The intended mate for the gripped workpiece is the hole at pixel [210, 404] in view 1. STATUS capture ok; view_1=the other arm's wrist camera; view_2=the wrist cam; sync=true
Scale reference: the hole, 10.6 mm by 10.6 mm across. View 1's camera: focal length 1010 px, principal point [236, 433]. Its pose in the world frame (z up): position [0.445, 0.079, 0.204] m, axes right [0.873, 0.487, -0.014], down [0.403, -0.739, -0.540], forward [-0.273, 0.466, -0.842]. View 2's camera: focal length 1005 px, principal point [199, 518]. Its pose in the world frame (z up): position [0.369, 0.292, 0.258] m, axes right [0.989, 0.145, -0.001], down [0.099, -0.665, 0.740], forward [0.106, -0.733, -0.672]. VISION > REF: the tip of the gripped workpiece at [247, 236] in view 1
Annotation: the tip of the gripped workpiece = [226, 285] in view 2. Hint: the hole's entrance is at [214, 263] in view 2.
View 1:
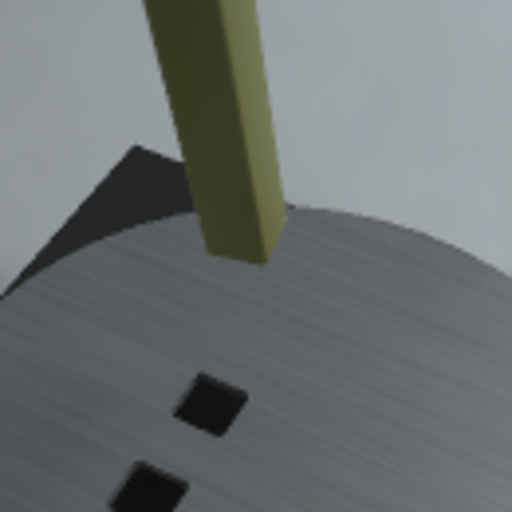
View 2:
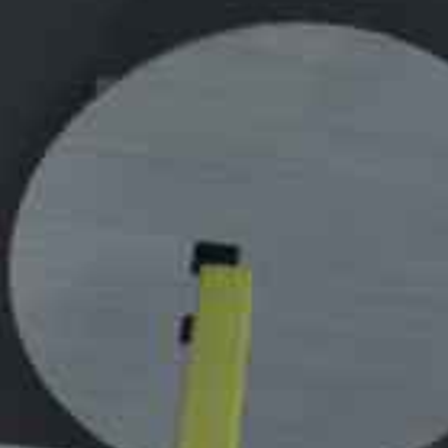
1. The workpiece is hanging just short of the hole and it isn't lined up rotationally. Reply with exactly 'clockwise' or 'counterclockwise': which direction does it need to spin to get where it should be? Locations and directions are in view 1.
clockwise
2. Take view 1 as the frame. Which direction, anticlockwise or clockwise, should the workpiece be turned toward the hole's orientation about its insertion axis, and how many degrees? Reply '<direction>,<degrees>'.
clockwise,8
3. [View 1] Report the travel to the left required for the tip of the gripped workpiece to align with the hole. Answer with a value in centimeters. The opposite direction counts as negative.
0.70
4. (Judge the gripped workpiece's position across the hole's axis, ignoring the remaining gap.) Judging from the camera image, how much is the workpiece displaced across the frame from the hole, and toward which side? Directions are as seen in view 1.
7.0 mm toward the right
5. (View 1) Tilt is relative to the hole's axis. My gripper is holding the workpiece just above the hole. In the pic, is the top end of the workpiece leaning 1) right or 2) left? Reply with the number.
2
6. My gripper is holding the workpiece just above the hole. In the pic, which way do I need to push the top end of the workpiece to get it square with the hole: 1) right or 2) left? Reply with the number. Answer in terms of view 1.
1
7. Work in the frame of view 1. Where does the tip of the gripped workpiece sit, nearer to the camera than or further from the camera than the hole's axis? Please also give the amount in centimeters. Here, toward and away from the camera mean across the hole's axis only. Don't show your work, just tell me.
further, 1.19 cm
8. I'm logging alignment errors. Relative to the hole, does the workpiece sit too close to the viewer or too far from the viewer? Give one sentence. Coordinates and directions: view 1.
It sits too far from the viewer.
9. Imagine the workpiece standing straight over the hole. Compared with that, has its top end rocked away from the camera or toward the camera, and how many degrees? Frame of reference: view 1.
Toward the camera, 3 degrees.
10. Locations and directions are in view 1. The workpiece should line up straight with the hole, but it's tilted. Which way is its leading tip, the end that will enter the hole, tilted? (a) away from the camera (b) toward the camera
a
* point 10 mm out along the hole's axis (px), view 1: [207, 370]
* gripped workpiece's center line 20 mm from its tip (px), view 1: [228, 142]
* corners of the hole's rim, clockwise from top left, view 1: [199, 370], [251, 394], [221, 439], [168, 414]
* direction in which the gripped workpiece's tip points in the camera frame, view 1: [0.14, 0.49, 0.86]
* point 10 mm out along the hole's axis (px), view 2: [215, 288]
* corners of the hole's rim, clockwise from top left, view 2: [195, 240], [241, 246], [233, 285], [188, 279]
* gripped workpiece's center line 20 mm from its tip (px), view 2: [217, 355]
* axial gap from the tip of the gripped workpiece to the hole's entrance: 2.84 cm
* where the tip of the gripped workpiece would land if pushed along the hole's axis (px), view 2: [224, 209]
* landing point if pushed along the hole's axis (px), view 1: [247, 348]
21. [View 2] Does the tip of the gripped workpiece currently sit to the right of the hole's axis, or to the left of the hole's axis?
right
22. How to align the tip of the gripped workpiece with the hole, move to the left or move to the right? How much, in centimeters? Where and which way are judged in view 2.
left, 0.23 cm
